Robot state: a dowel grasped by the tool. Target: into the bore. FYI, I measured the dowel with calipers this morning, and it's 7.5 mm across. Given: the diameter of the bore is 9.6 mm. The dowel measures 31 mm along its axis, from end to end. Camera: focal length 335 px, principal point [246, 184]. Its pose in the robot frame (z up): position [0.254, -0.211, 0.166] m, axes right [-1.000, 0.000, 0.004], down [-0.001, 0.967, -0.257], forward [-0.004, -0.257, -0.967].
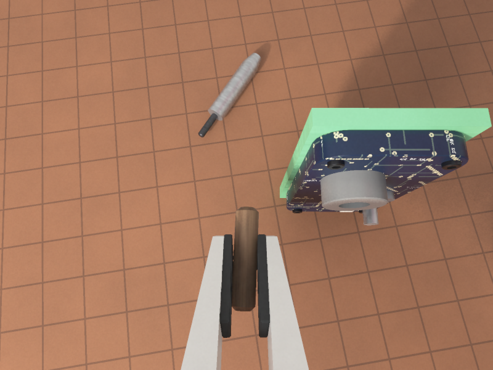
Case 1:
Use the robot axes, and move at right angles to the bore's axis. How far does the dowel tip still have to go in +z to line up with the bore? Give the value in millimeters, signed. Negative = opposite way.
2
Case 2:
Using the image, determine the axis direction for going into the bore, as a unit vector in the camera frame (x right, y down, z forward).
[0.00, -0.97, 0.26]
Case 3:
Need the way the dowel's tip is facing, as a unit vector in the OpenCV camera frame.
[0.05, -0.97, 0.25]
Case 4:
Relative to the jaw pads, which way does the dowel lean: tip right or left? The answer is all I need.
right
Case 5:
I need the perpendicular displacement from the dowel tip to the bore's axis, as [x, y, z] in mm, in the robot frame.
[-34.0, 0.0, 1.9]
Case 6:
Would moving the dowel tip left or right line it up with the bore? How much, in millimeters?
34 mm right
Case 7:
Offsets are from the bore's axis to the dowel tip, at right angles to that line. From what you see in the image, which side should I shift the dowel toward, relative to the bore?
The right
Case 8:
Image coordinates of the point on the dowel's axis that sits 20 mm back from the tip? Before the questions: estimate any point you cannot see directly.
[244, 271]
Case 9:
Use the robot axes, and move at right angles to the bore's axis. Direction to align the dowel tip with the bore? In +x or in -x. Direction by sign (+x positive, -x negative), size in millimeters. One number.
-34
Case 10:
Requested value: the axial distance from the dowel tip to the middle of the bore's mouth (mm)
1
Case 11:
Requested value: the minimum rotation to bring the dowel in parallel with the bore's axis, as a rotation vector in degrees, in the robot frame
[0, 0, 3]
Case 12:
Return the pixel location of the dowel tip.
[247, 208]
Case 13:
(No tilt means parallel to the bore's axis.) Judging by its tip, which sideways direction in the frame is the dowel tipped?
Right
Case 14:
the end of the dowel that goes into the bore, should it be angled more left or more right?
left
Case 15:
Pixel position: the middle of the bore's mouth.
[354, 205]
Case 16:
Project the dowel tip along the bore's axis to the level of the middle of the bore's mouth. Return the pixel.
[247, 206]
